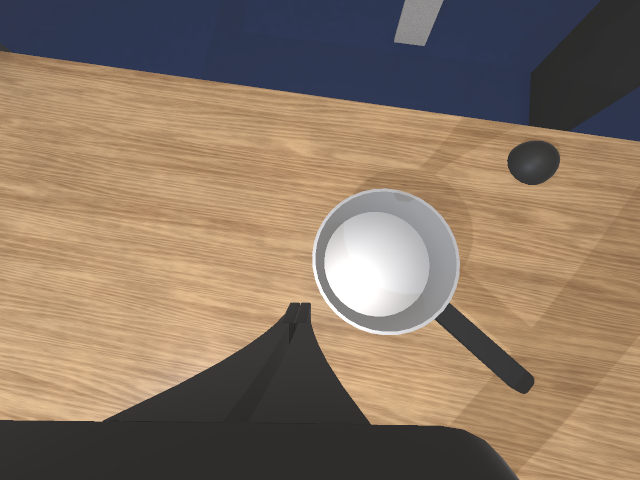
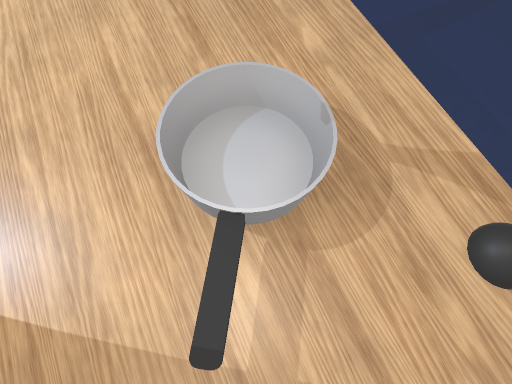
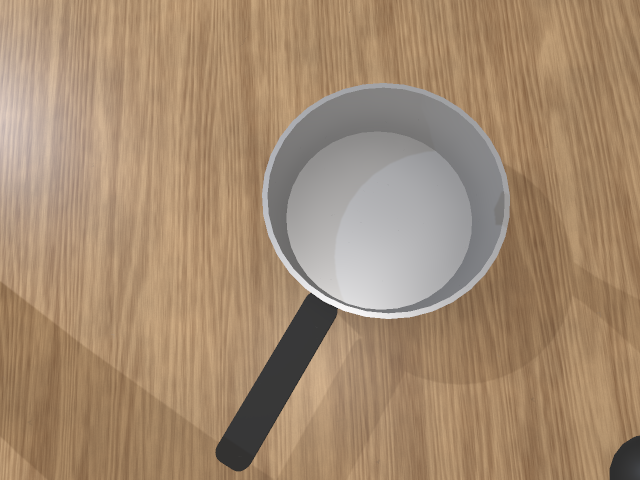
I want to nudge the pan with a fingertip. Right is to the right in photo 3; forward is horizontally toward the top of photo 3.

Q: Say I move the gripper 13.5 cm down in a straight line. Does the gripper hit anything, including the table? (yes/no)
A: no
